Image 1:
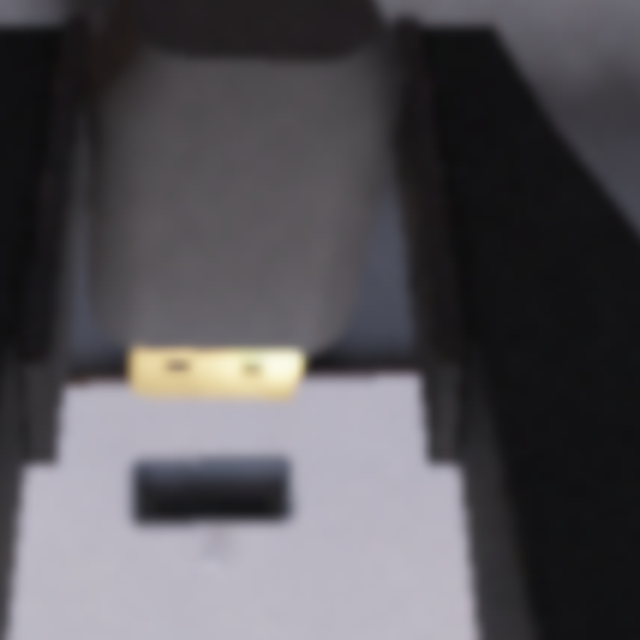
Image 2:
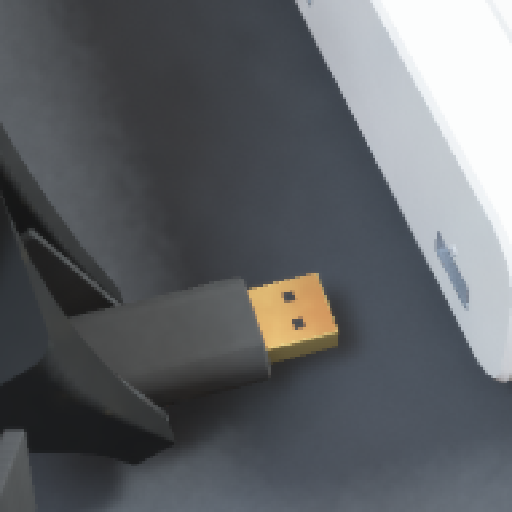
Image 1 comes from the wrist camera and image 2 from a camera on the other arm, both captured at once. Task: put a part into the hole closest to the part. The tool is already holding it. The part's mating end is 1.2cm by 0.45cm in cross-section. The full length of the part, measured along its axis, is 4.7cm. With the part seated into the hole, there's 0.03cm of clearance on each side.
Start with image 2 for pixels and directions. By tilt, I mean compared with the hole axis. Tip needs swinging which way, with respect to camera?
Away from the camera.

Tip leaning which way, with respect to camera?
Toward the camera.

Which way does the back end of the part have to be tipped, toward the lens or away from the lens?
Toward the lens

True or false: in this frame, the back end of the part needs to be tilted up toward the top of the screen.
False

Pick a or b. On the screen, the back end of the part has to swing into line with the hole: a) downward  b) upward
a
